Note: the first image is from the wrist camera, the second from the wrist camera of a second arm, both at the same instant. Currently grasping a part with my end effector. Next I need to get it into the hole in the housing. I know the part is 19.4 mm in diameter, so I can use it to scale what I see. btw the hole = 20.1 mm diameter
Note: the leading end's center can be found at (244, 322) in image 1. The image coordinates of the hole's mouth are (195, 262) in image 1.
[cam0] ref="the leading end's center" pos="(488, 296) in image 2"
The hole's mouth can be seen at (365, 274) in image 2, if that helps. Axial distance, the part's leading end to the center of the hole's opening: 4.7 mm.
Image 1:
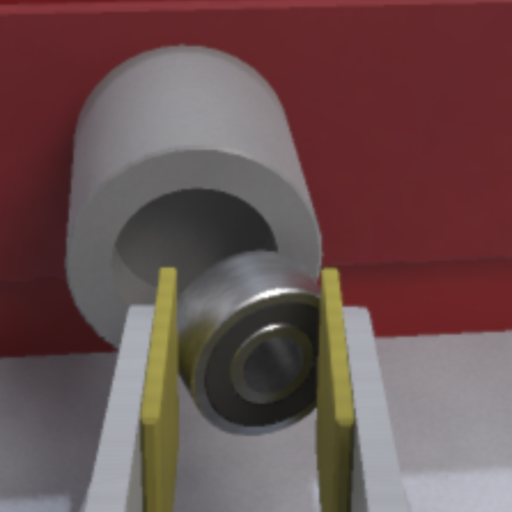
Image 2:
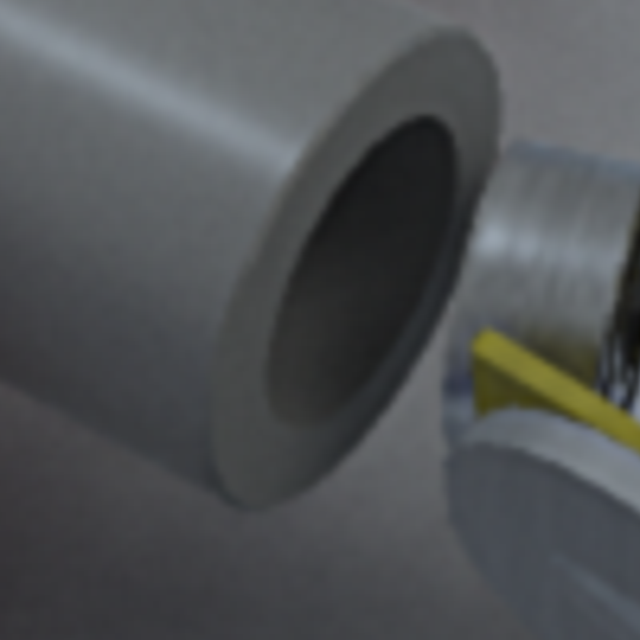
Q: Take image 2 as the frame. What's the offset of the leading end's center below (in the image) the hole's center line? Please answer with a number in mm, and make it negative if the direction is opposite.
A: -2.1

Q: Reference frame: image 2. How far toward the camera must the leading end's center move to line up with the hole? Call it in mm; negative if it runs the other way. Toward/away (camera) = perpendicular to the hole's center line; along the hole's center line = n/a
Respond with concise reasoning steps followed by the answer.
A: Image 2: leading end at (488, 296), hole at (365, 274)
Image 1: leading end at (244, 322), hole at (195, 262)
Let g be the gap along the axis, d the offset away from image 2's camera, and s the offset downward in image 2
s ≈ -2.1 mm
In image 2 it looks 7.2 mm out along the axis: 0.93 g + 0.37 d = 7.2
In image 1 it looks 7.7 mm out along the axis: 0.52 g + 0.78 d + 0.35 s = 7.7
Solving: g = 4.7 mm, d = 7.7 mm
=> +7.7

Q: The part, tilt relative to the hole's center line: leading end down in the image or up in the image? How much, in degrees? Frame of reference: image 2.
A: down, 14 degrees

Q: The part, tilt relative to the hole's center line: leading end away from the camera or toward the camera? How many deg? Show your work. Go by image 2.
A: If it were straight, the part would be seen about 71° from end-on
It's seen about 79° from end-on
Its back end leans 79 - 71 = 8° away from the camera, so its leading end points toward the camera
=> toward, 8 degrees
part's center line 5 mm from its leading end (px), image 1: (260, 346)
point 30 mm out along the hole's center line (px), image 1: (213, 423)
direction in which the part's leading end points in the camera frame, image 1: [-0.37, -0.37, 0.85]
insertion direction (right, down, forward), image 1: [-0.11, -0.39, 0.91]
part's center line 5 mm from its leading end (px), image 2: (569, 313)
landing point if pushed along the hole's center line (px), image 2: (423, 264)
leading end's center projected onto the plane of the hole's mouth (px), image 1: (240, 301)
